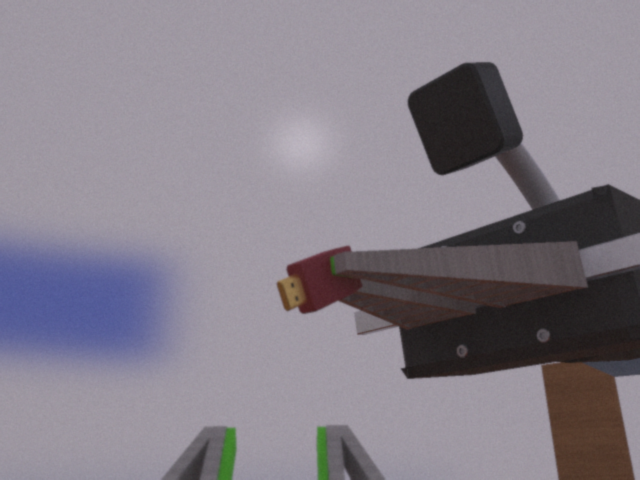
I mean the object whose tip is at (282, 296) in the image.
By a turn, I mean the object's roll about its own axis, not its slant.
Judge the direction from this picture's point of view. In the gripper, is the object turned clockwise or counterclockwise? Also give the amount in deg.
4° clockwise
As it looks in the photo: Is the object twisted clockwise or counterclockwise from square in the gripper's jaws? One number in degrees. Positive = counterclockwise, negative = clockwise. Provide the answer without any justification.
-4
